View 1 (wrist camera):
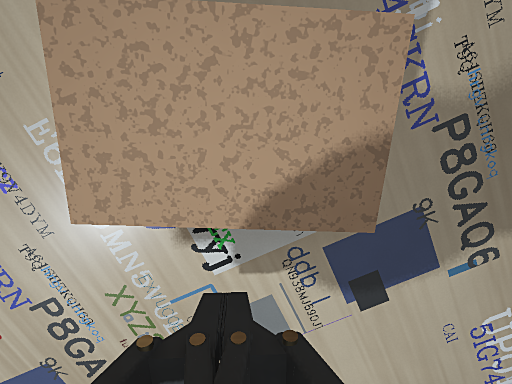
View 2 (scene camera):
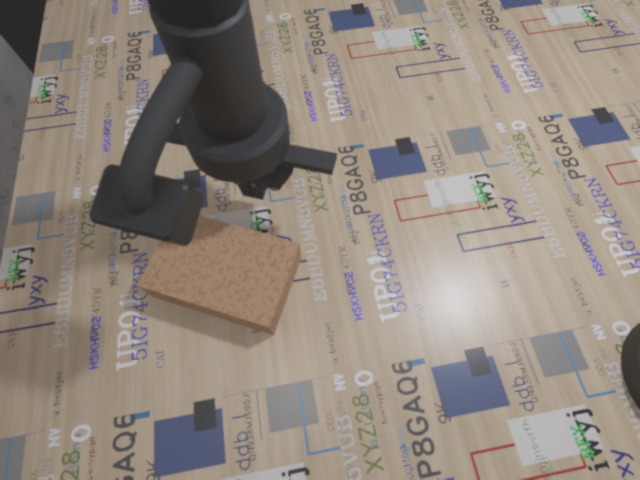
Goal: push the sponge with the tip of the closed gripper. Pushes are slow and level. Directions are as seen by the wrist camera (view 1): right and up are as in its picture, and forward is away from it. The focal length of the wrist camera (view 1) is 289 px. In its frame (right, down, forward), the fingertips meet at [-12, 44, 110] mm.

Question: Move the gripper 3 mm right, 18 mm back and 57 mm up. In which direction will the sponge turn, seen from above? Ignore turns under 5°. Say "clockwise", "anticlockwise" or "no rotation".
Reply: no rotation

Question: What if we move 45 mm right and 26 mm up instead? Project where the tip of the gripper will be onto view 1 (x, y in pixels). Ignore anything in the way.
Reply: [344, 237]

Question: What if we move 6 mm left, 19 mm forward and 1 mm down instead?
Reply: [217, 292]

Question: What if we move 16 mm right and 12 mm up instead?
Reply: [266, 274]

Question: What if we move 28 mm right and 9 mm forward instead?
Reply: [296, 297]

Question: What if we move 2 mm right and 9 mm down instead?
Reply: [231, 328]

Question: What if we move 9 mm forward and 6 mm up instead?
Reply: [228, 283]
